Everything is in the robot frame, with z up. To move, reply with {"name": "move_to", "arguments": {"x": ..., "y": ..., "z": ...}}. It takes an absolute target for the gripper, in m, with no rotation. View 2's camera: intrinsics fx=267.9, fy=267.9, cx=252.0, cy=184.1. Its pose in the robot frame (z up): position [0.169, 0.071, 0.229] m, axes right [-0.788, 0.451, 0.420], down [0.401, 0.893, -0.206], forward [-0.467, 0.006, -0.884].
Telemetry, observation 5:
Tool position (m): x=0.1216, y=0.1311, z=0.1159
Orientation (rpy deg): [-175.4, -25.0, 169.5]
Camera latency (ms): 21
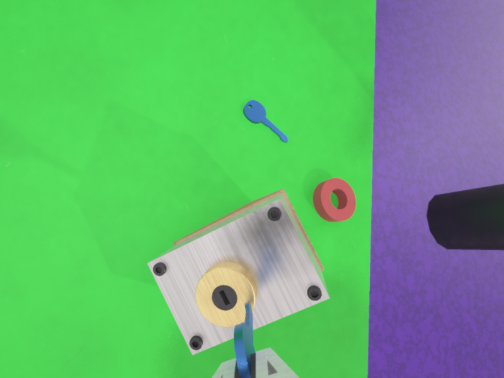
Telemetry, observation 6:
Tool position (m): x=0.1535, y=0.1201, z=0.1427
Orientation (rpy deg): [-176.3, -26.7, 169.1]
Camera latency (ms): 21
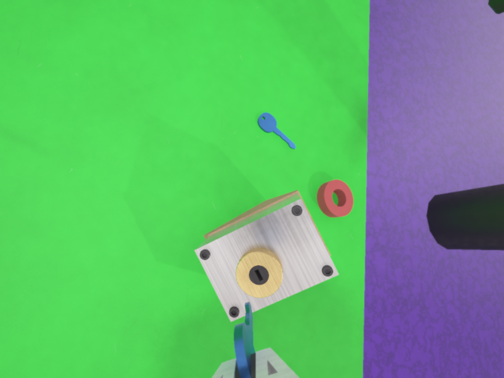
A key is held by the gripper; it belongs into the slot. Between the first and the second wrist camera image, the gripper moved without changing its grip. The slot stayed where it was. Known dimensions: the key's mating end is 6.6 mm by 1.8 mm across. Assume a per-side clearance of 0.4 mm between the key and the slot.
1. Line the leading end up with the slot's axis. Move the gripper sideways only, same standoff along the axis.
{"name": "move_to", "arguments": {"x": 0.1536, "y": 0.1230, "z": 0.1426}}

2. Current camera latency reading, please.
21 ms
